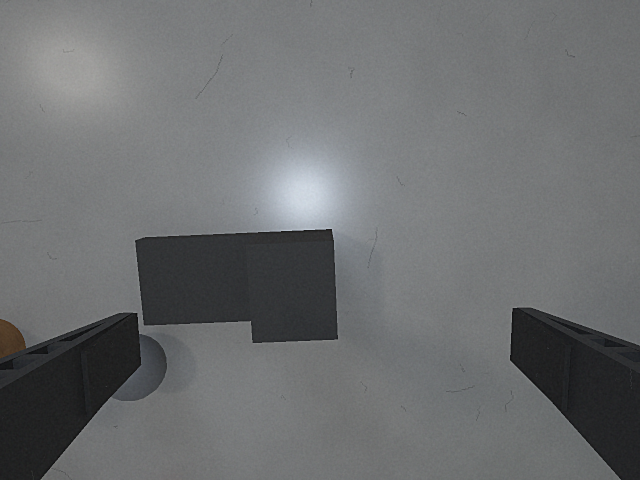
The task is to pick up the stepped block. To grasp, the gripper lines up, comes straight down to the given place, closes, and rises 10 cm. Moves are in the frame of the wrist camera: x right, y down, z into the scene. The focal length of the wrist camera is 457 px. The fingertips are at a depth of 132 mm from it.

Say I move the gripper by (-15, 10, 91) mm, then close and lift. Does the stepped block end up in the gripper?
Yes

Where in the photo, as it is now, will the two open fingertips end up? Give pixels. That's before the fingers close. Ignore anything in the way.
(182, 319) and (402, 317)

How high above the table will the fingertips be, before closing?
23 mm

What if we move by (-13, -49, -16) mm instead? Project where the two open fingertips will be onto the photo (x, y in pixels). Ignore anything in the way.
(64, 161) and (486, 155)

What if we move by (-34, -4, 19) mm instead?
(61, 314) and (384, 310)
